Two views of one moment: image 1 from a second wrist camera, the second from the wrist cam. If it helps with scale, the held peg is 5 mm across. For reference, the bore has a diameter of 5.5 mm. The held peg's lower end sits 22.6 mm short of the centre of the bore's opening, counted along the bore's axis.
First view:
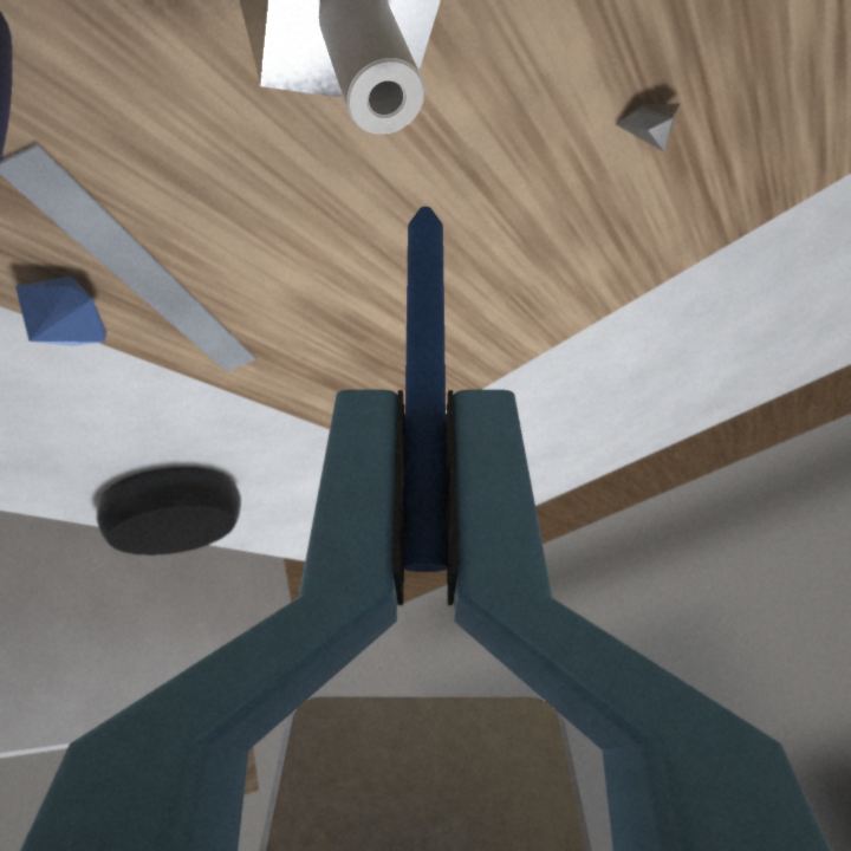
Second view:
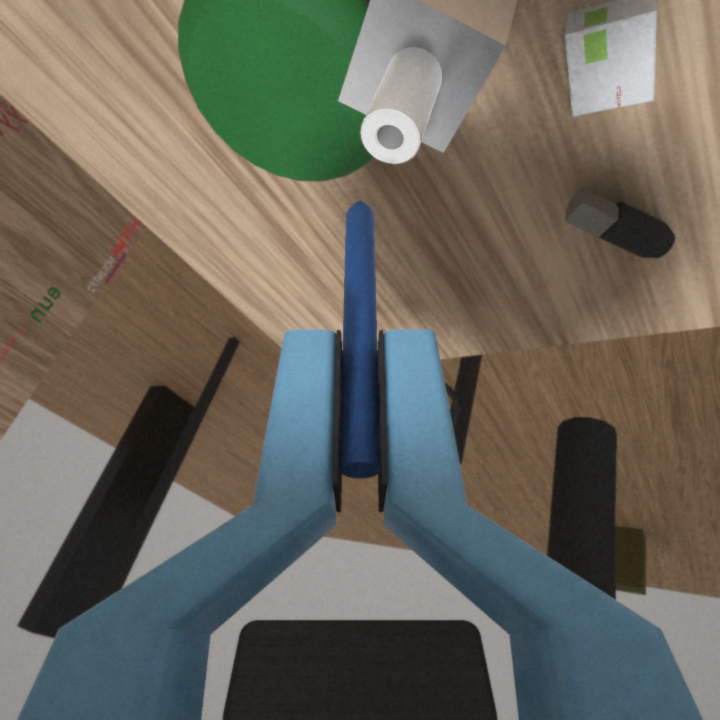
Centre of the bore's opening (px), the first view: (386, 99)
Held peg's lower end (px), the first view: (425, 211)
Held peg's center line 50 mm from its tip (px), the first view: (425, 565)
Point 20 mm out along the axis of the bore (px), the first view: (421, 186)
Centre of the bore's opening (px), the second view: (389, 138)
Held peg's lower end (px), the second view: (359, 205)
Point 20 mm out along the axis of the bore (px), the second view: (363, 205)
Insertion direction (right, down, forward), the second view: [0.27, -0.82, 0.50]
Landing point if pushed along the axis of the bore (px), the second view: (390, 128)
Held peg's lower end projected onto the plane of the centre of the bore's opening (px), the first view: (387, 112)

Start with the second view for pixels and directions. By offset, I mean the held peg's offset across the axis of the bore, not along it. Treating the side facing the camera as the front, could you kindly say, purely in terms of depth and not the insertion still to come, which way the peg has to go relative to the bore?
Toward the back

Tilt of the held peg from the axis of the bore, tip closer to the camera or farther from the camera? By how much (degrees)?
Farther, 8.6°

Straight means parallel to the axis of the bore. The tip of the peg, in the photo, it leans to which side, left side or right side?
left

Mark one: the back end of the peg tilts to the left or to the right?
right
